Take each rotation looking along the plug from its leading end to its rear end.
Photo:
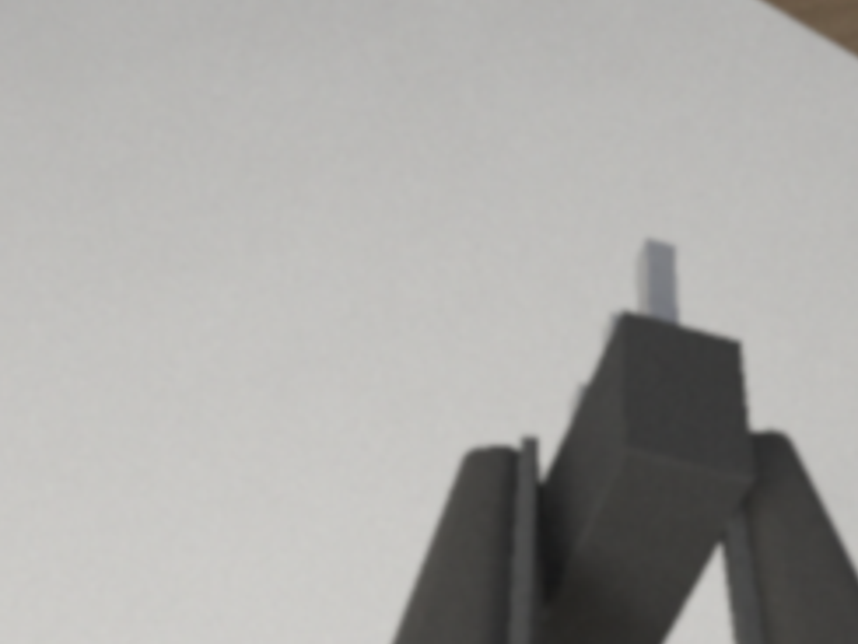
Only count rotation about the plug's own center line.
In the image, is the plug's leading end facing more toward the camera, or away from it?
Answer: away
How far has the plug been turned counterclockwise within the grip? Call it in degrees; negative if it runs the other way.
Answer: 22
